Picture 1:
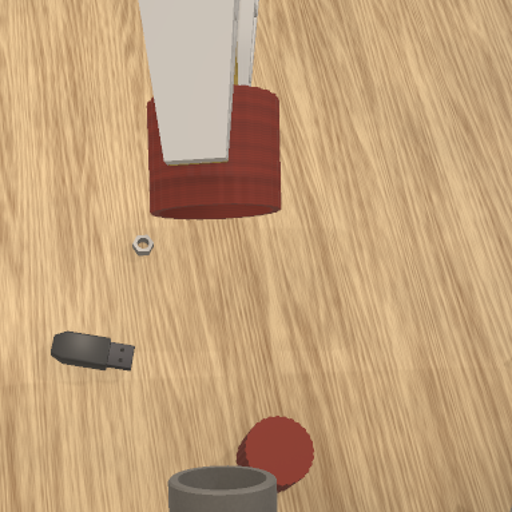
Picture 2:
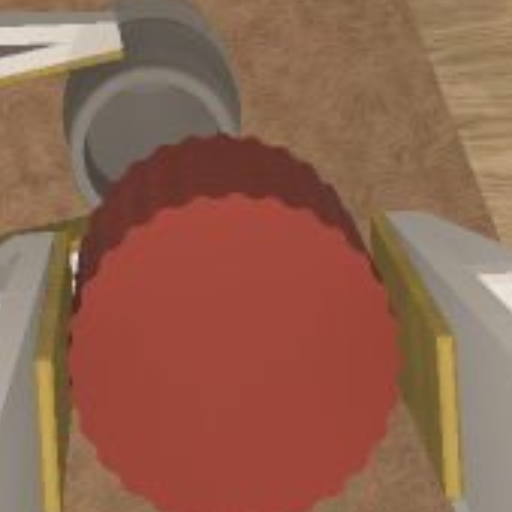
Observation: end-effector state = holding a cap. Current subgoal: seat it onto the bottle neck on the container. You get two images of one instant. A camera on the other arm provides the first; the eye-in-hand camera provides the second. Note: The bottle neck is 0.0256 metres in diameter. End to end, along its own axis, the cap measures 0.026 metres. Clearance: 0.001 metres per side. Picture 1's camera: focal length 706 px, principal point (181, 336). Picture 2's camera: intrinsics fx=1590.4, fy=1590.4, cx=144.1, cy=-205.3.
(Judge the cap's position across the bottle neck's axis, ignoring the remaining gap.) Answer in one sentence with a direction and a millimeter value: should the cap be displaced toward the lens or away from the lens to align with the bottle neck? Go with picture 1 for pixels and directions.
It should be displaced 6.6 mm toward the lens.
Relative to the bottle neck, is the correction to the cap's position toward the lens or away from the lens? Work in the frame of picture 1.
Toward the lens
